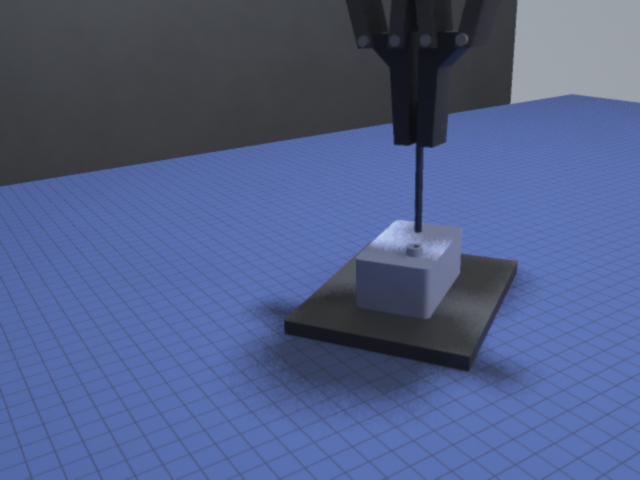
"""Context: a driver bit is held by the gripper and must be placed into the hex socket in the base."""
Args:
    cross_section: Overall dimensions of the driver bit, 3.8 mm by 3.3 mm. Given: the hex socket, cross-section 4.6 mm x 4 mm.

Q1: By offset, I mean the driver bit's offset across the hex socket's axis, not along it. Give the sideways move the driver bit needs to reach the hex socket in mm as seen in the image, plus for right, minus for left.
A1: -1.3 mm
